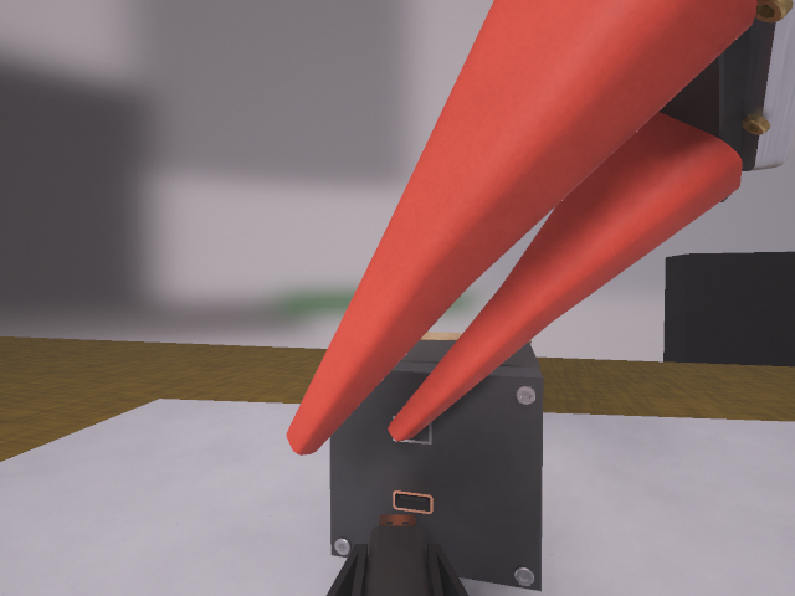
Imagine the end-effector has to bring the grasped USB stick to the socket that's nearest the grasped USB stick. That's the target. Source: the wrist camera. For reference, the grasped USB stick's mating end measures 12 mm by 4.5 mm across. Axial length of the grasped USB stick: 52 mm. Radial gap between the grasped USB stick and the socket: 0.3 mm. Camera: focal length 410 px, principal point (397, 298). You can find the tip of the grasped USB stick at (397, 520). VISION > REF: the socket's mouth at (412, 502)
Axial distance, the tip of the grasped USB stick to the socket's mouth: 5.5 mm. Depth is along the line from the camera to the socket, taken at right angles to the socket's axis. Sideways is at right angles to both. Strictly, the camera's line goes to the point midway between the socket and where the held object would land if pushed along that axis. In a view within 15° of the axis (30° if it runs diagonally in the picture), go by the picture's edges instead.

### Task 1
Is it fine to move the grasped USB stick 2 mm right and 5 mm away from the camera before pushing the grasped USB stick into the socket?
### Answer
Not yet. That move goes the wrong way. Swing the grasped USB stick's back end 12° left and 8° away from the camera, pivoting on its tip. Move the grasped USB stick 2 mm right and 5 mm towards the camera. Then guide it straight in.

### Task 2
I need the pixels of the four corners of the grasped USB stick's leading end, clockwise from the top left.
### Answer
(379, 514), (415, 514), (415, 527), (379, 527)

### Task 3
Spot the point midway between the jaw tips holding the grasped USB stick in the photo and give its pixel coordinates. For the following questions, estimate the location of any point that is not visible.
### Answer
(397, 557)

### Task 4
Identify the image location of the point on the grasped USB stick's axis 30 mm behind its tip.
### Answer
(397, 581)

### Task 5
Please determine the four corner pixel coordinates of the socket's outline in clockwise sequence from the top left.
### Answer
(395, 492), (430, 497), (430, 511), (395, 507)

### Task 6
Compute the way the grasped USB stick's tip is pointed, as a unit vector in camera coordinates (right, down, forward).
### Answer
[0.00, 0.00, 1.00]

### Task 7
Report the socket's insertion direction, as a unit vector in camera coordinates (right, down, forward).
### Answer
[0.25, -0.04, 0.97]

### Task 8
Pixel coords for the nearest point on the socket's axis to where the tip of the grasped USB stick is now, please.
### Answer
(409, 510)

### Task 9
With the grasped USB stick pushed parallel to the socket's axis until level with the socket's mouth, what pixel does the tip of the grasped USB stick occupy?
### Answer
(401, 511)
